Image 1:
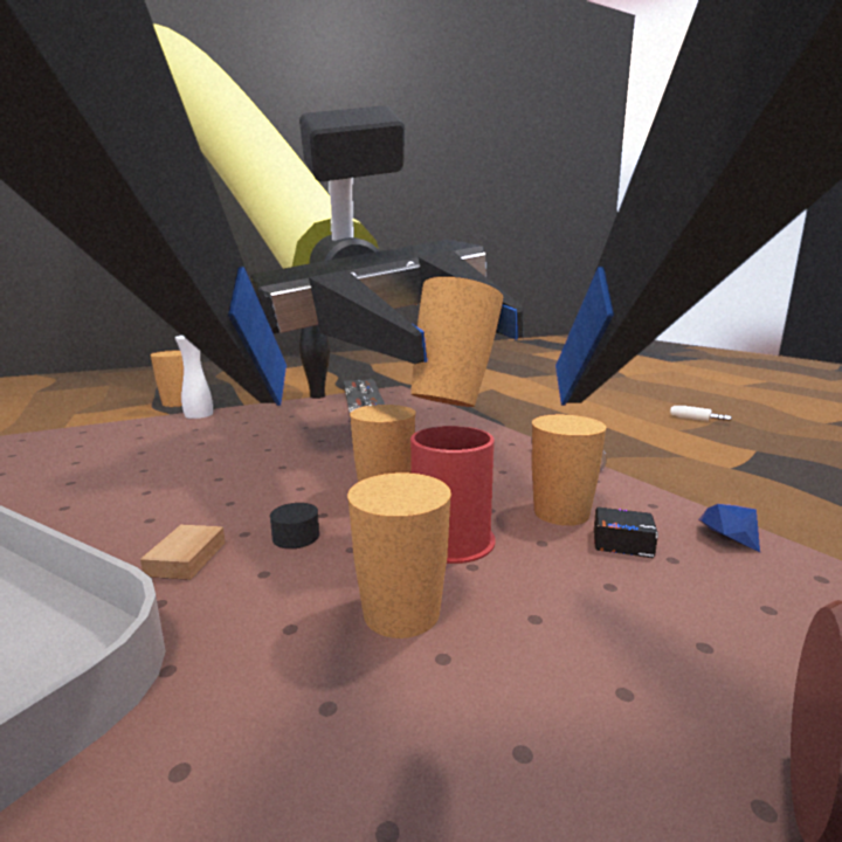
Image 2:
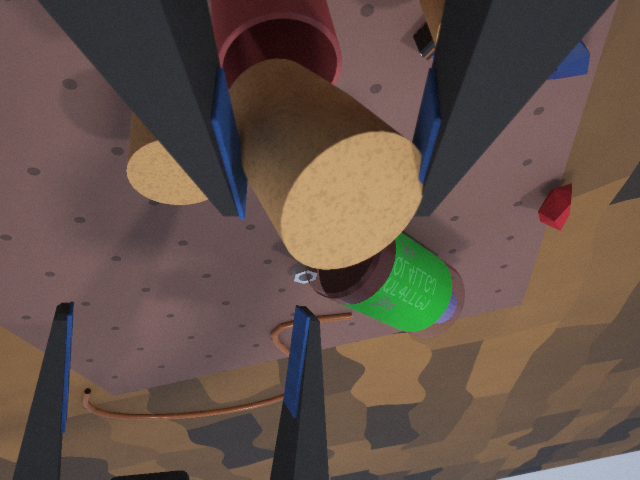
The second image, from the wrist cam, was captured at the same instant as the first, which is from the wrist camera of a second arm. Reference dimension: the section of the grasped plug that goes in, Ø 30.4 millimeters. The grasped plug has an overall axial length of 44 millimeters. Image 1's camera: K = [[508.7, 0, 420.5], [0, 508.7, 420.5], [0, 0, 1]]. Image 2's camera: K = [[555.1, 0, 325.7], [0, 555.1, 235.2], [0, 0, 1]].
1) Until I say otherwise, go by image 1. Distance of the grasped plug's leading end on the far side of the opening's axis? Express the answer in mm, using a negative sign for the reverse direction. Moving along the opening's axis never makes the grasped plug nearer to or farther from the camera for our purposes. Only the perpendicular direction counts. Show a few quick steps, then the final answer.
Image 1: leading end at [442, 400], opening at [452, 437]
Image 2: leading end at [272, 108], opening at [280, 69]
Let g be the gap along the axis, d the offset away from image 1's camera, and s the offset to the right in image 1
s ≈ -4.0 mm
In image 1 it looks 14.6 mm out along the axis: 0.95 g + 0.31 d = 14.6
In image 2 it looks 8.9 mm out along the axis: 0.63 g - 0.68 d + 0.37 s = 8.9
Solving: g = 15.6 mm, d = -0.8 mm
So: -0.8

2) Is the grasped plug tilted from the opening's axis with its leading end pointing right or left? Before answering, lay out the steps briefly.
Leading end at [442, 400]
30 mm back along its center line: [456, 326]
If it were straight, that would be at [443, 323]
The difference has a component of 13.5 px right
At about 2.58 px/mm, that's 13.5 / 2.58 = 5.2 mm
Its tail end leans asin(5.2 / 30) = 10° that way, so its leading end points left
So: left

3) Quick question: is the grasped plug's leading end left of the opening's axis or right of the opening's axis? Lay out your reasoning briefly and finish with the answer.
Leading end at [442, 400], opening at [452, 437]
Gap along the axis ≈ 15.6 mm
Pushed straight in, it lands at [442, 437]
Its miss has a component of 9.8 px left
Scale that way ≈ 2.47 px/mm
Offset = 9.8 / 2.47 = 4.0 mm
So: left

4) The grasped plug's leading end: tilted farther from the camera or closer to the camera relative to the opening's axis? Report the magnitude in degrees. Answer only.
closer, 19 degrees
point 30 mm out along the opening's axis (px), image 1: [453, 364]
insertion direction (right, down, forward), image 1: [0.01, 0.96, 0.28]
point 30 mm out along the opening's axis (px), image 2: [295, 151]
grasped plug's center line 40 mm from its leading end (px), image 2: [346, 194]
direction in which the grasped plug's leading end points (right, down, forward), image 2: [-0.44, -0.59, 0.68]
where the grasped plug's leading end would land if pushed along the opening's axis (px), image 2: [265, 68]
